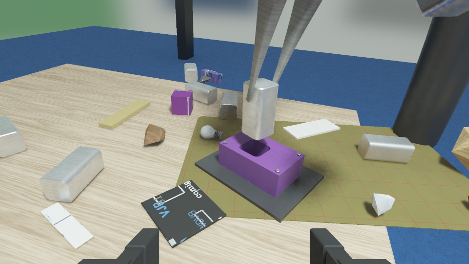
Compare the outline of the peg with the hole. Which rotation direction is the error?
Clockwise
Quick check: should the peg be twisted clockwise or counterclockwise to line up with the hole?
counterclockwise
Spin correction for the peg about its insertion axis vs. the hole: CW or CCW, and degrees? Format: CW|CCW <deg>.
CCW 9.0
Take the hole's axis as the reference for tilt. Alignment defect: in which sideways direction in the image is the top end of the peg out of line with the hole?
Left
